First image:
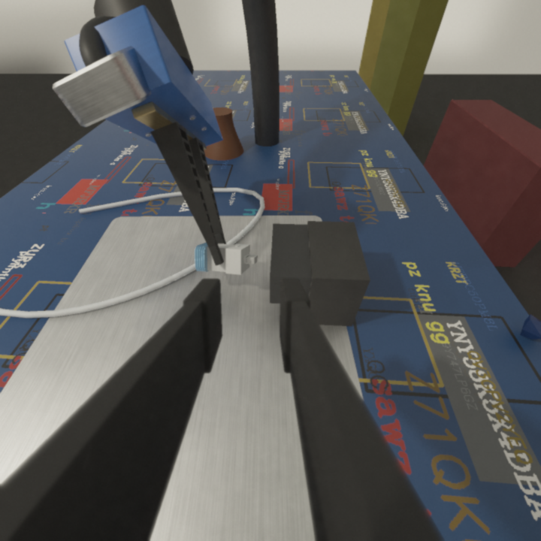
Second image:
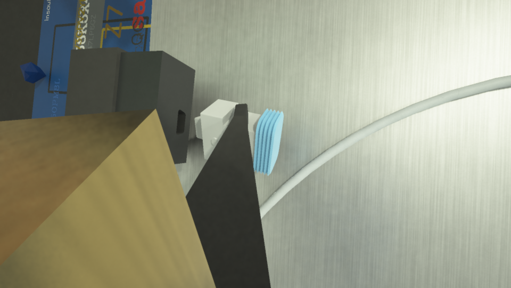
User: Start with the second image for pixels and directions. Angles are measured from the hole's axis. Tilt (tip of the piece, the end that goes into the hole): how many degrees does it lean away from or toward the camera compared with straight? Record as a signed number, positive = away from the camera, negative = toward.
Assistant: -3°
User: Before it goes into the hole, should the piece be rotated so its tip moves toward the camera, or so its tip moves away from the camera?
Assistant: It should be rotated so its tip moves away from the camera.
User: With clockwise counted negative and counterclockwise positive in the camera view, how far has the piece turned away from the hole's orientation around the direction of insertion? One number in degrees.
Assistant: +32°
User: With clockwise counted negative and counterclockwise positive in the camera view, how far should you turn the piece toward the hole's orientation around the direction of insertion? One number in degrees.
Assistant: -32°
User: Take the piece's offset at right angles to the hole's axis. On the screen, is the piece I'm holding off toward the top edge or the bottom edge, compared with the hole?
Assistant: bottom
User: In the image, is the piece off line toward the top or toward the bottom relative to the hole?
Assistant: Toward the bottom
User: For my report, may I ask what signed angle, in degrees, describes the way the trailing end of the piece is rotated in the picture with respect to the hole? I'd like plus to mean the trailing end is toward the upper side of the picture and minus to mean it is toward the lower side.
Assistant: -7°
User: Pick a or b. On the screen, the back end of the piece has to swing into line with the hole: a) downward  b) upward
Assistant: b
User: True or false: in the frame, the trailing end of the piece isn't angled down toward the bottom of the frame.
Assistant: False
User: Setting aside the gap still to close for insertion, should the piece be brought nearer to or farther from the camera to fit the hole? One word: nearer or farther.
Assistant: farther
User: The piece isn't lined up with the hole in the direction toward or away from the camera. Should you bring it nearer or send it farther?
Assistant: Farther
